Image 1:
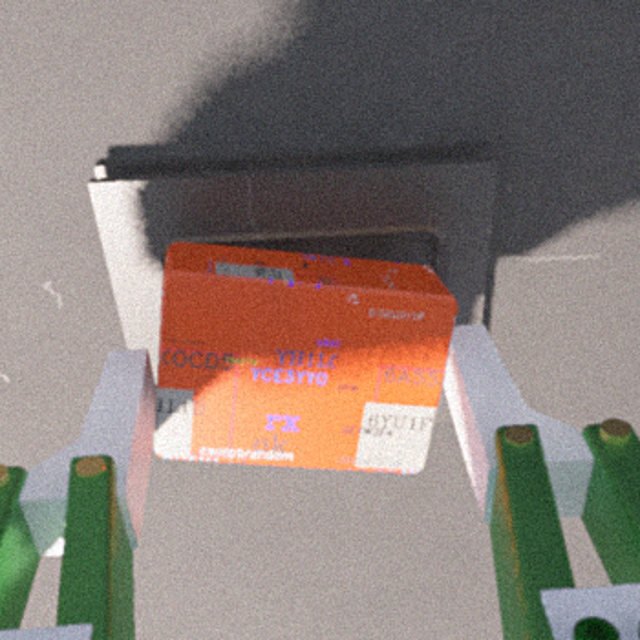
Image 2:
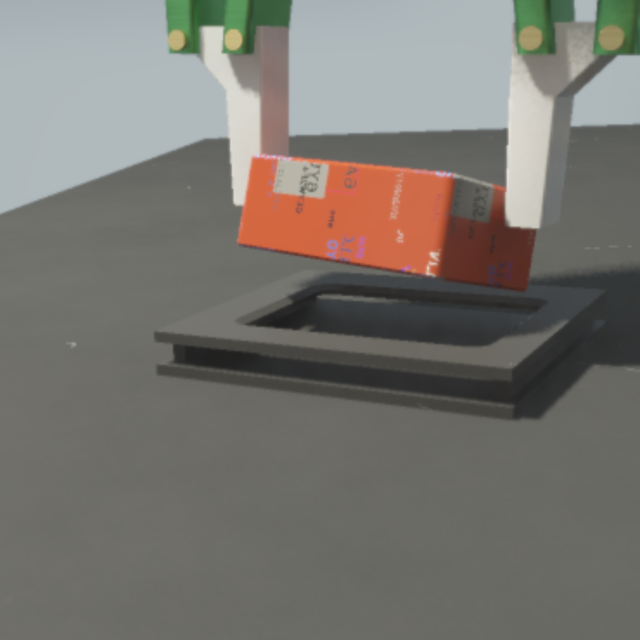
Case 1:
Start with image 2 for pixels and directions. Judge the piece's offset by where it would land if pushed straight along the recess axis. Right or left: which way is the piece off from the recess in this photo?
It's off to the left.

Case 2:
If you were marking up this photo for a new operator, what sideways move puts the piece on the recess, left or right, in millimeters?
Right, 2.4 mm

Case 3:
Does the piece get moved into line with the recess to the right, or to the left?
right

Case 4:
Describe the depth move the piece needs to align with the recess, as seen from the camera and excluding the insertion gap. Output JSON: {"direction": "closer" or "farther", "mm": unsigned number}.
{"direction": "closer", "mm": 2.2}

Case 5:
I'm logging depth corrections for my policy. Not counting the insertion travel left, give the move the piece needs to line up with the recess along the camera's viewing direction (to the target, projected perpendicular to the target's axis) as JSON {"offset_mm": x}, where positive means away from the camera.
{"offset_mm": -2.2}

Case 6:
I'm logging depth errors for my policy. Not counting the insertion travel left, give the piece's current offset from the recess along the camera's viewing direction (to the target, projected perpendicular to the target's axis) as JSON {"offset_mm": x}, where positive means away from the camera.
{"offset_mm": 2.2}

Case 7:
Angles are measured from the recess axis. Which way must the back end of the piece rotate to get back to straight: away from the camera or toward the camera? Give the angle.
Toward the camera, 11.1°

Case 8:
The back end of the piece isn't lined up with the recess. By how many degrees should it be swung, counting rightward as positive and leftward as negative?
-11.0°

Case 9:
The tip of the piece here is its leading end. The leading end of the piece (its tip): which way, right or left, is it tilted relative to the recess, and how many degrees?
Left, 11.0°
